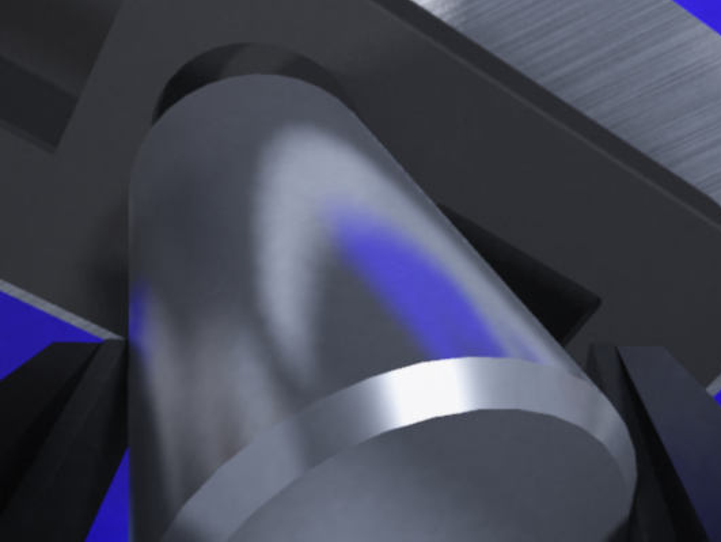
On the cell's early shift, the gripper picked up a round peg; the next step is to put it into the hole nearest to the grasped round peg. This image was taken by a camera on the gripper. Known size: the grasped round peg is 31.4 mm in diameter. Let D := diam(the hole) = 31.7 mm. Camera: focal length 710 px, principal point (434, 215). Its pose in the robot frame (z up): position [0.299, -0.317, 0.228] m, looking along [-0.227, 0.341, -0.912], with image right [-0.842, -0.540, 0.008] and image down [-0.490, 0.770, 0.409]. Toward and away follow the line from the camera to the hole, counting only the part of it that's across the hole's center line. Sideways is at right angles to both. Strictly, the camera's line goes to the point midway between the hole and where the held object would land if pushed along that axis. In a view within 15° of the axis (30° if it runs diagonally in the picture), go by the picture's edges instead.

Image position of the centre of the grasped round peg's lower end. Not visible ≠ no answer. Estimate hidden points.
(260, 189)
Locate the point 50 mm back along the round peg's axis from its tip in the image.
(367, 459)
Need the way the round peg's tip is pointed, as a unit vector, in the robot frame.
[0.32, 0.16, -0.94]
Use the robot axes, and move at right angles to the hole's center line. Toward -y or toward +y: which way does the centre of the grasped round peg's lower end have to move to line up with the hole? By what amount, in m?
+y, 0.0006 m
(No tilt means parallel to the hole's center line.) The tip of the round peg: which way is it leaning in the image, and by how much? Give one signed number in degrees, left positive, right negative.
18°
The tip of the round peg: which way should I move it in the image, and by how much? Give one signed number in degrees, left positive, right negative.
-18°
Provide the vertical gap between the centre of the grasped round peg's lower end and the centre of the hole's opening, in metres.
0.0121 m
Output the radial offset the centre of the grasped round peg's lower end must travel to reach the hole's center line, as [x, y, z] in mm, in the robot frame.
[2.5, 0.6, 0.0]
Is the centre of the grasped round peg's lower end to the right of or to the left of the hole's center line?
right
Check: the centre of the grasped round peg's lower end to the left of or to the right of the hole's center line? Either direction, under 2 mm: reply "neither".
right
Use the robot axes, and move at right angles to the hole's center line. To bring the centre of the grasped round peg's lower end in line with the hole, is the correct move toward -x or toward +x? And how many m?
+x, 0.0025 m
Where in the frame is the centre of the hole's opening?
(260, 152)
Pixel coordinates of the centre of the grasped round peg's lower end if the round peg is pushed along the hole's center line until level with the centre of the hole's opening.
(278, 158)
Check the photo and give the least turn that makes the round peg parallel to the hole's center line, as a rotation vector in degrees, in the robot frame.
[-9, 19, 0]
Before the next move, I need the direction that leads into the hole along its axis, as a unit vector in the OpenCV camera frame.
[-0.01, -0.41, 0.91]
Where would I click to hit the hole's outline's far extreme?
(211, 233)
